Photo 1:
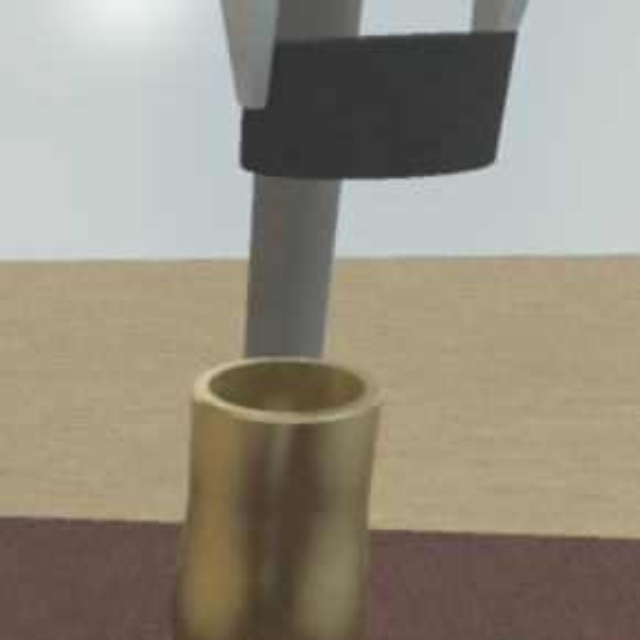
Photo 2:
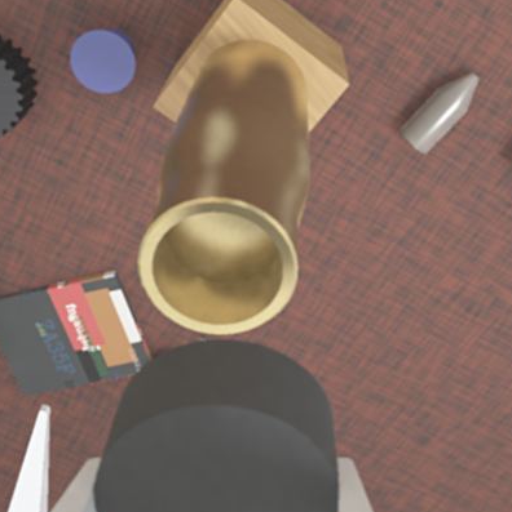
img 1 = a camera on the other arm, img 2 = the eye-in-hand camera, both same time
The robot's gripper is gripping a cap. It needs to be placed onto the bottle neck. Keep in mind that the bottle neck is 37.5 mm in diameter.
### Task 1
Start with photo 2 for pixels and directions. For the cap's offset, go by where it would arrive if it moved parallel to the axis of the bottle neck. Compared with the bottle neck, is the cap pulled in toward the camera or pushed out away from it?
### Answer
Pushed out
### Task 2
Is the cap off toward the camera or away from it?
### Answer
away
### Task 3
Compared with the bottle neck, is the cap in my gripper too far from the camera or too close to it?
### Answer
It's too far from the camera.
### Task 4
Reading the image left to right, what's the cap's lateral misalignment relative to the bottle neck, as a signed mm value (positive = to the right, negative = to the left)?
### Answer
+6.7 mm
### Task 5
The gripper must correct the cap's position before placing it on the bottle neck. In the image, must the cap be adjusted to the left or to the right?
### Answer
To the left
